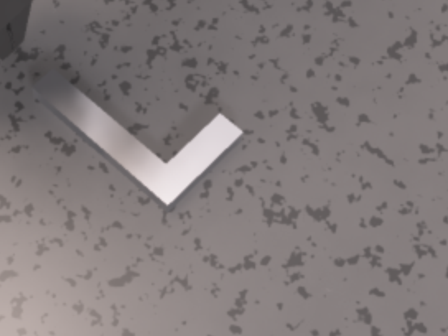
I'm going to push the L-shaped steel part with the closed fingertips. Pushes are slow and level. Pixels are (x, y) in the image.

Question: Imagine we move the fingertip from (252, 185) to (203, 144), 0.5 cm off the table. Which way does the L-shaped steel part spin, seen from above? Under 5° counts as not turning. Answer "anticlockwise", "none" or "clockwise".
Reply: anticlockwise
